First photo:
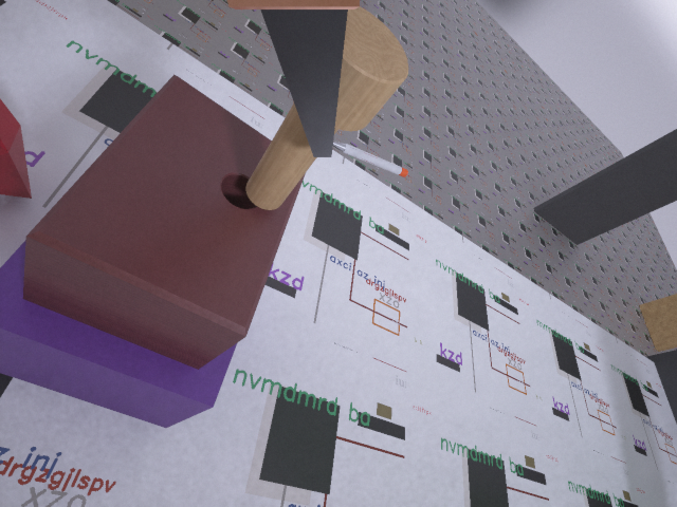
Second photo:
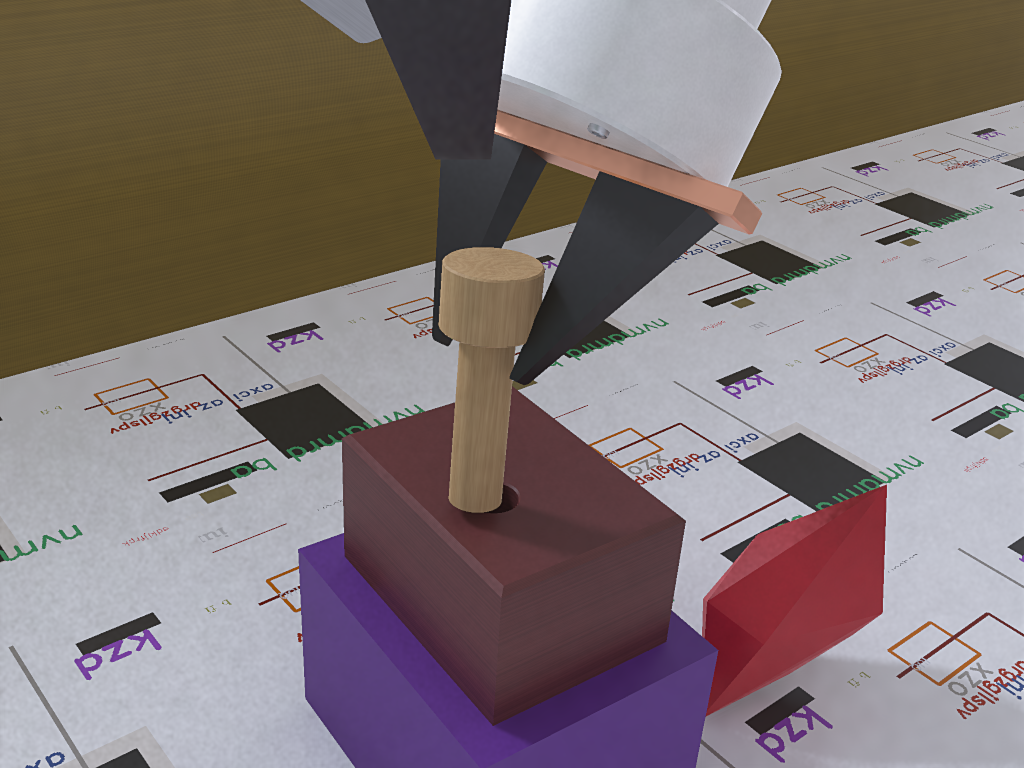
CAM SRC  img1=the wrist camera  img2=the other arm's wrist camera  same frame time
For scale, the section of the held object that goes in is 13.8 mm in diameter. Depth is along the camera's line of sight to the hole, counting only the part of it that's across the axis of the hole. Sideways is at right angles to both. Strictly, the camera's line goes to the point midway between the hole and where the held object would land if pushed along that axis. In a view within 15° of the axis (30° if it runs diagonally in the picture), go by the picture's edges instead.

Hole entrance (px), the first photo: (241,190)
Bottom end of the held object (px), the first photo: (265,192)
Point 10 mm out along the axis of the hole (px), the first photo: (253,174)
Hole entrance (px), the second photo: (492,496)
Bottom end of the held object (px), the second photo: (475,498)
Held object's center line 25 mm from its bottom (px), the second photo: (481,412)
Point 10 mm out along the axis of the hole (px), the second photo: (494,465)
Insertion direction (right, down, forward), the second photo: [-0.06, 0.86, 0.51]
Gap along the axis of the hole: 3.2 mm
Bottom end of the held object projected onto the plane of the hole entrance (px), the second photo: (474,508)
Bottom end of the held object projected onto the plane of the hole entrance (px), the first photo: (261,197)
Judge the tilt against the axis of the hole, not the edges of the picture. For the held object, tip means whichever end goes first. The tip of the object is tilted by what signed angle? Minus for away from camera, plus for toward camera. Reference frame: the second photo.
+6°
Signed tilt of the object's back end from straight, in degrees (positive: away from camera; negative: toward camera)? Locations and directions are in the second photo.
+6°
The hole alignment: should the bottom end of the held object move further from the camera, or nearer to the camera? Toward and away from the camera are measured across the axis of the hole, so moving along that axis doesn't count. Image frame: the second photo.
Further
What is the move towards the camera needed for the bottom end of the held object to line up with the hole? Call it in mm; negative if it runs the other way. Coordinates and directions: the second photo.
-5.8
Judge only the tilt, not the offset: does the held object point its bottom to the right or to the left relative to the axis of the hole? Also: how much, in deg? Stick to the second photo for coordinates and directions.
2 degrees left
